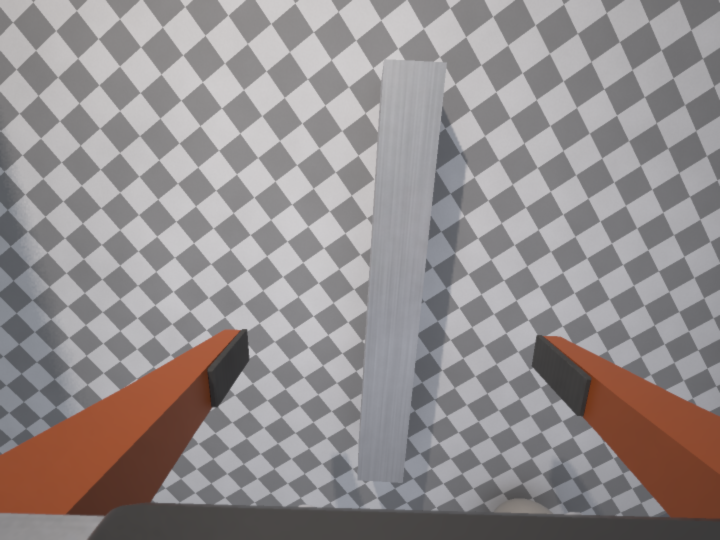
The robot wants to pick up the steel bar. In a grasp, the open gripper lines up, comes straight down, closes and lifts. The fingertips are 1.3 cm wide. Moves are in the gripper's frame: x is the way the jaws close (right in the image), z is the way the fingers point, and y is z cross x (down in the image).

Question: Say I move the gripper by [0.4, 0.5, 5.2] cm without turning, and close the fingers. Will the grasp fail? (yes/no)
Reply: no

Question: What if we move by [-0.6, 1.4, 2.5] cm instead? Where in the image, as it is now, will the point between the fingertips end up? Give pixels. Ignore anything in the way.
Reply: [373, 349]

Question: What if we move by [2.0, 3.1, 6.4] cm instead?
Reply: [414, 345]
